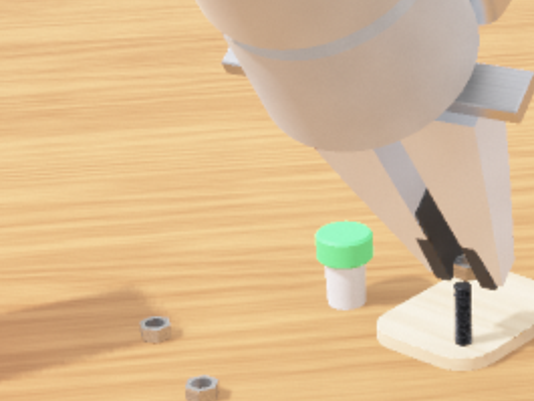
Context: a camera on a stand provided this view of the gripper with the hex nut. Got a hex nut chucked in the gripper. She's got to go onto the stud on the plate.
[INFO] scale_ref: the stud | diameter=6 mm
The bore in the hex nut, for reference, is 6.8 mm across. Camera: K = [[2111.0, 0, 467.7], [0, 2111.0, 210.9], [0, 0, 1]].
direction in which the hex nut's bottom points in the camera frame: [0.04, 0.92, 0.40]
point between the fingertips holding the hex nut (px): (473, 268)

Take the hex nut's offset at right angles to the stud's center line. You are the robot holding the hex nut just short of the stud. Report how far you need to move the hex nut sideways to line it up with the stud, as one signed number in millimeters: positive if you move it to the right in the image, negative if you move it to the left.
-2.4 mm

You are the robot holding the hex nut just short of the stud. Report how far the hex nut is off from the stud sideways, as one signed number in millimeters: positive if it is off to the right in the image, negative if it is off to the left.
+2.4 mm
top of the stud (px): (462, 284)
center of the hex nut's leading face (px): (470, 275)
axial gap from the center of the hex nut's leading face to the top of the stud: 0.0033 m

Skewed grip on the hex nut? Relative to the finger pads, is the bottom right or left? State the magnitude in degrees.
Unclear from this view: probably between 13.0° left and 33.0° right. I'd look again from closer, or from another side.
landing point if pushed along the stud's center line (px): (470, 284)
